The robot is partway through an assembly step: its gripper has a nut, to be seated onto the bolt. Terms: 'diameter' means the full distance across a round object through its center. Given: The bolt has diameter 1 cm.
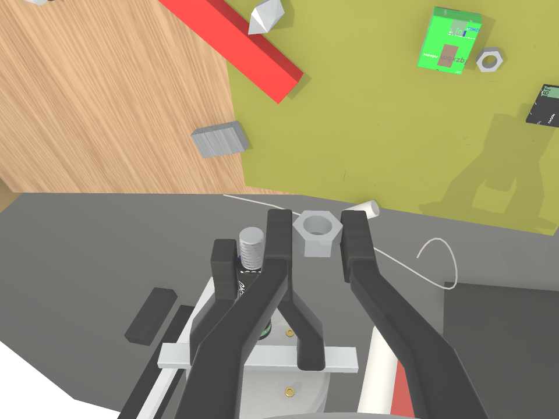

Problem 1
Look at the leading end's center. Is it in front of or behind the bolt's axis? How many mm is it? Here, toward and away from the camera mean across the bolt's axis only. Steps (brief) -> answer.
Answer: Leading end at (316, 241), bolt at (251, 234)
Gap along the axis ≈ 3.2 mm
Pushed straight on, it lands at (315, 247)
Its miss has a component of 12.1 px toward the viewer
Scale that way ≈ 1.83 px/mm
Offset = 12.1 / 1.83 = 6.6 mm
Answer: In front, 6.6 mm

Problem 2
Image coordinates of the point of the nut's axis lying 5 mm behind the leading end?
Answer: (317, 232)

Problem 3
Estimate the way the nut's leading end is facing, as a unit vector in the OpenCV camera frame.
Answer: [-0.01, 0.76, 0.65]

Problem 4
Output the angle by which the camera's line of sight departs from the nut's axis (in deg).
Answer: 45°
